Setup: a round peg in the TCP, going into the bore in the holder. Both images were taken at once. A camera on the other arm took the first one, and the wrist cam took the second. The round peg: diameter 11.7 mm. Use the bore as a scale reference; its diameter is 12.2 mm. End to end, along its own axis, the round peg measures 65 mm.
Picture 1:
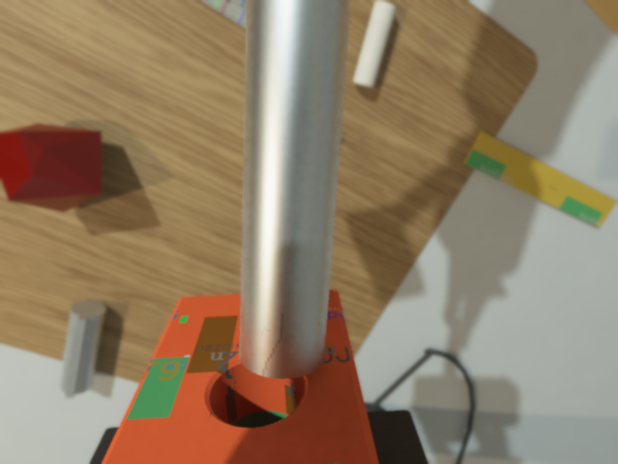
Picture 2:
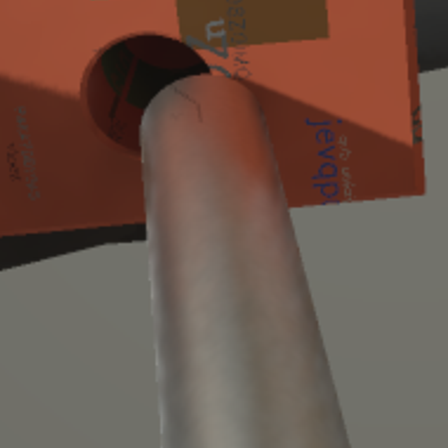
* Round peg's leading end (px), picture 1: [282, 354]
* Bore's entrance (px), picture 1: [256, 386]
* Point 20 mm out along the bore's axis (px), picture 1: [243, 245]
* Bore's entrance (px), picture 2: [151, 97]
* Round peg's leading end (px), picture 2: [203, 130]
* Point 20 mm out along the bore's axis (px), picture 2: [124, 196]
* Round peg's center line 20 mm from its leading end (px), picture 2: [223, 251]
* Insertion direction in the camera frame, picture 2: [-0.09, -0.30, 0.95]
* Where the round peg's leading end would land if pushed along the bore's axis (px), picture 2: [204, 124]
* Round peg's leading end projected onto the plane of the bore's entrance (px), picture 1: [282, 362]

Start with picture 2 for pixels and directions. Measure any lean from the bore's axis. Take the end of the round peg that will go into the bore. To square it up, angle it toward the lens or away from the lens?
Away from the lens

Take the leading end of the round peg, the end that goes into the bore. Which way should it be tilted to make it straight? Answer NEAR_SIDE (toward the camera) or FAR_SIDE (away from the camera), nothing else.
FAR_SIDE

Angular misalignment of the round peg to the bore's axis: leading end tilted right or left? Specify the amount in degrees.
9° left

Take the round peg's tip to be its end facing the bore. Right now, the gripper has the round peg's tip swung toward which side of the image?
Left

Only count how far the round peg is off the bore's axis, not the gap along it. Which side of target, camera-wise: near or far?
Far.

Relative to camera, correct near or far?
Near

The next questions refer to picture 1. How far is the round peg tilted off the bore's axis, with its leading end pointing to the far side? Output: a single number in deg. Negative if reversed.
-7

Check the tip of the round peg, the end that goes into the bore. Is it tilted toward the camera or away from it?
Toward the camera
